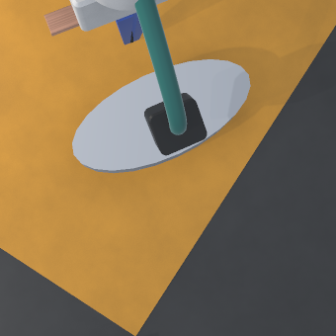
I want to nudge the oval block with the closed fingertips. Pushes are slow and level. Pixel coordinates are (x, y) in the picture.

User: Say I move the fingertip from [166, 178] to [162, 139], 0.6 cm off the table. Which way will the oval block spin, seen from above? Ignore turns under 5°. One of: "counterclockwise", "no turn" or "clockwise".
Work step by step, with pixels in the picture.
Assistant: In the picture, it goes mostly up.
The center of mass is at [160, 117].
The push's line passes through the center of mass.
Pushing up, through the center of mass, slides it with almost no turn.
Answer: no turn
